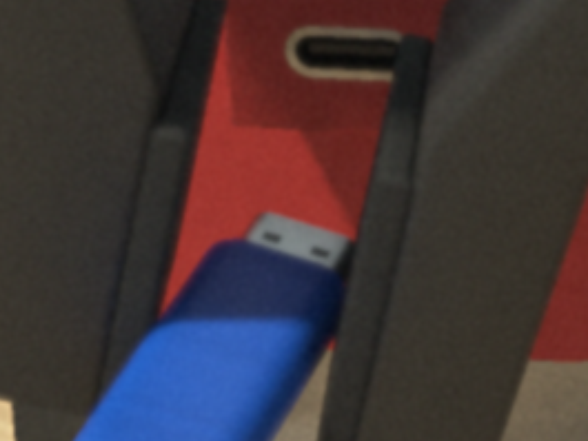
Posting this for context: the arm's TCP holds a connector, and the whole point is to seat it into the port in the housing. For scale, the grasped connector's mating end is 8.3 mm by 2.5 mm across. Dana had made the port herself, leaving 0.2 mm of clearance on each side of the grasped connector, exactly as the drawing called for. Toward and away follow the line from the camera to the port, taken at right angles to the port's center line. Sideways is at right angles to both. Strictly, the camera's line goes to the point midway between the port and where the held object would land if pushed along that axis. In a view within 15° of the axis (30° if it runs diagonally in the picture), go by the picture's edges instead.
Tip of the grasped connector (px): (306, 237)
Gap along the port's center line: 18.3 mm
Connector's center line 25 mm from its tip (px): (191, 416)

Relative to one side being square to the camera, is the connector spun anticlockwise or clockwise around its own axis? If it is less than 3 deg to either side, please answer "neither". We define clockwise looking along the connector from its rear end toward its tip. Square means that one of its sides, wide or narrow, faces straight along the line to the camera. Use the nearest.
Anticlockwise

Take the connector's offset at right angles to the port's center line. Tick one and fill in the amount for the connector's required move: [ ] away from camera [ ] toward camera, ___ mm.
Toward camera, 5.7 mm

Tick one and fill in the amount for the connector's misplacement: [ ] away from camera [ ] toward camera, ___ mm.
Away from camera, 5.7 mm

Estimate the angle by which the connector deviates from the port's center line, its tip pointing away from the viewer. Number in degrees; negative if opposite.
-2.8

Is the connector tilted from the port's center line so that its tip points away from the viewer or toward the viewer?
Toward

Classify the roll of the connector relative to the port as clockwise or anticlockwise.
Clockwise

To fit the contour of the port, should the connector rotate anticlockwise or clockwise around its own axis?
Anticlockwise

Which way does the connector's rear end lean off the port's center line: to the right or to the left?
Left

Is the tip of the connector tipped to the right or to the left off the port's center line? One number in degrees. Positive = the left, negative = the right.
-5.8
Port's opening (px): (350, 53)
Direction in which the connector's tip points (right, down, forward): [0.19, -0.38, 0.91]
